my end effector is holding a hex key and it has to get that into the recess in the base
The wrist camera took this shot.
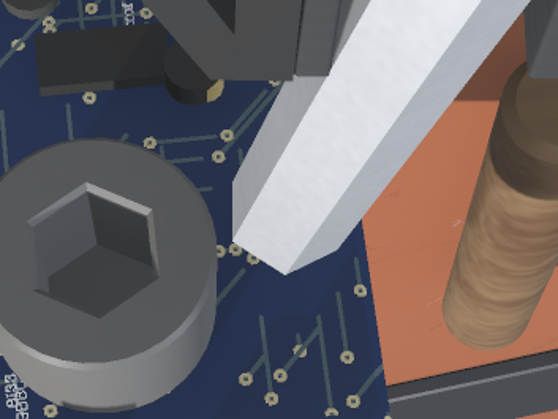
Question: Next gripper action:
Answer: Swing the hex key's tail end 11 degrees left, pivoting on its tip. Roll it 7 degrees counterclockwise, as seen from its tail end. Move the hex key 13.4 mm left and 1.2 mm towards the camera. Then guide it straight in.
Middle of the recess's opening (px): (92, 249)
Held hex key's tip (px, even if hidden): (282, 219)
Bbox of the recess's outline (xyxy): [33, 191, 152, 309]
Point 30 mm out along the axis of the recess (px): (47, 21)
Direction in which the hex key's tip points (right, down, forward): [-0.22, 0.23, 0.95]
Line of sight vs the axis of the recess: 23 degrees
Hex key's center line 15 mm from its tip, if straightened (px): (296, 118)
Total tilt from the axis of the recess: 11 degrees
